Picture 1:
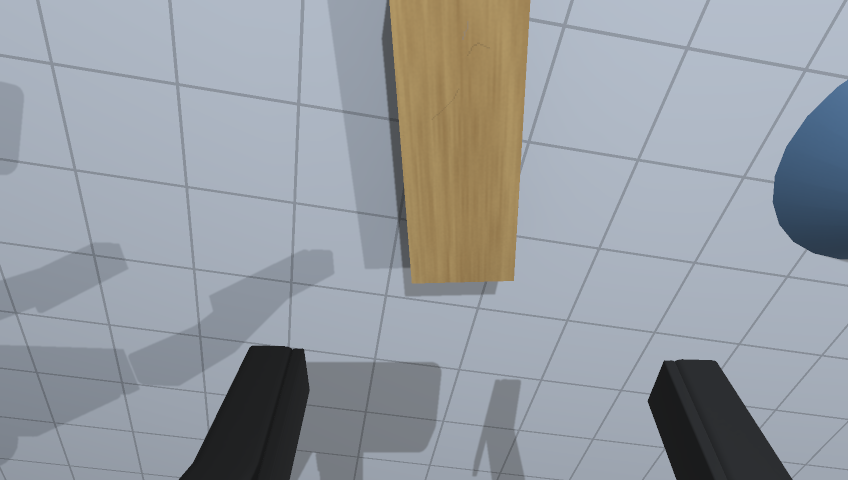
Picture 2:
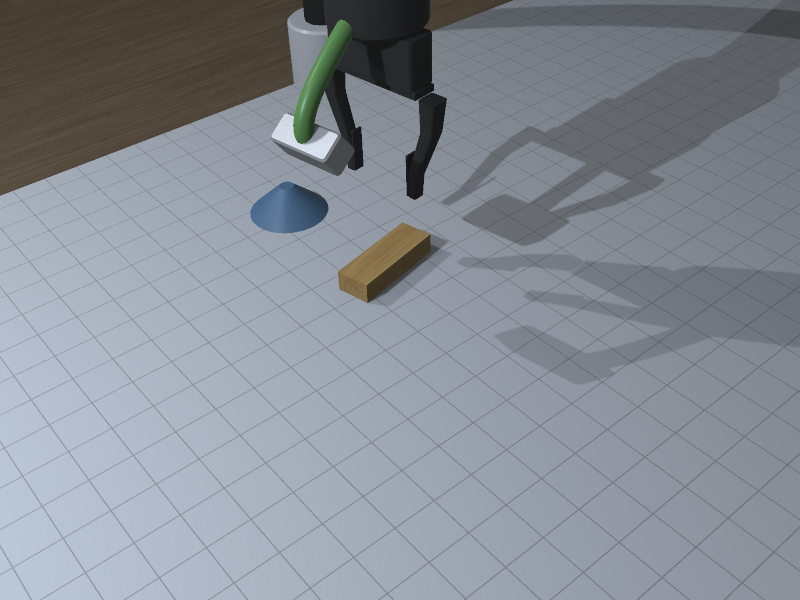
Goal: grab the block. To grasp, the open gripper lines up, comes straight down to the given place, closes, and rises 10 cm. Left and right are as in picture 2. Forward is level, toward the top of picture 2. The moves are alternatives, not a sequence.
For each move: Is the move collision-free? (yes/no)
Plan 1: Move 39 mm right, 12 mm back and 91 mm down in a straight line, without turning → no
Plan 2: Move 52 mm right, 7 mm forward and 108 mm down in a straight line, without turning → no
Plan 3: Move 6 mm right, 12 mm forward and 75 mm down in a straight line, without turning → yes
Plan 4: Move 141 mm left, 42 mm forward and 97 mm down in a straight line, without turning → no
